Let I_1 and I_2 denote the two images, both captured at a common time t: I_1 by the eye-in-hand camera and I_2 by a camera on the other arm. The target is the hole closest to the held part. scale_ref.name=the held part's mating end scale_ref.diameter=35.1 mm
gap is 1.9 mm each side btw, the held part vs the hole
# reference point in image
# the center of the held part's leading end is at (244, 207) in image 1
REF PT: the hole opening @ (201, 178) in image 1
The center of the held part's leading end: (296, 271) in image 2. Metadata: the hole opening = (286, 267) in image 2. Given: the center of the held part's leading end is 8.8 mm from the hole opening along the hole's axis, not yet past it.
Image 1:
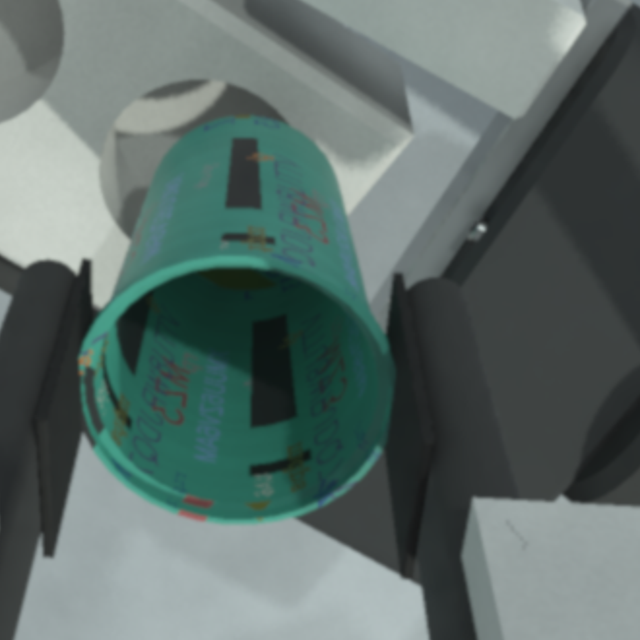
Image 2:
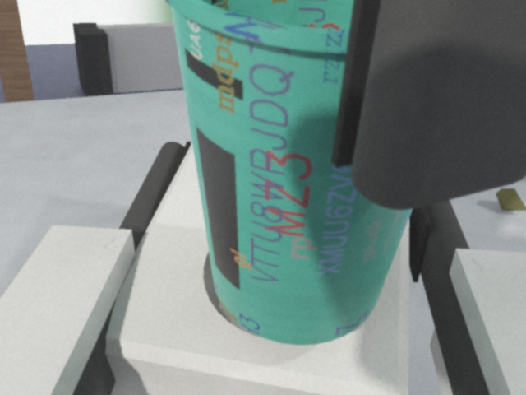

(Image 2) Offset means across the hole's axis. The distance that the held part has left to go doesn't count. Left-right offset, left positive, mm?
-2.3 mm
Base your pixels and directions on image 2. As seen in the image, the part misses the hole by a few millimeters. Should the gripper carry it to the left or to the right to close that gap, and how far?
To the left, 2.3 mm
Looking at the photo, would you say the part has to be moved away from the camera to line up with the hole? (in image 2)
Yes
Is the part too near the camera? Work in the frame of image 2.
Yes
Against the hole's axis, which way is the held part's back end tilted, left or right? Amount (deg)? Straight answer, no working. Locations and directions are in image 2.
Right, 3°
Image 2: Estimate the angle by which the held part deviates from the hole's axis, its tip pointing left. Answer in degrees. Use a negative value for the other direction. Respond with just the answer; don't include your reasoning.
+3
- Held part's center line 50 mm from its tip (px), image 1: (237, 351)
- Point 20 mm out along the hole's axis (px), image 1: (194, 229)
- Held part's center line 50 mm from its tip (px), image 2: (319, 51)
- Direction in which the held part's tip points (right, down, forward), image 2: [-0.03, 0.75, 0.67]
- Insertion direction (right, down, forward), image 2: [0.02, 0.74, 0.67]
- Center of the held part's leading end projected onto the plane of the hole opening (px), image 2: (295, 296)
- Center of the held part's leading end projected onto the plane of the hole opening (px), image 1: (246, 186)
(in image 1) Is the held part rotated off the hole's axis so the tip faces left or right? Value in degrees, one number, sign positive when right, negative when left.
-1
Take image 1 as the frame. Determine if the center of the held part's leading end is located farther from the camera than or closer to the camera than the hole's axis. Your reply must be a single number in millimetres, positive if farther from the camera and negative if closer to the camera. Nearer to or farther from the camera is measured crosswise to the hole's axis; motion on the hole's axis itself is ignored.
+0.6
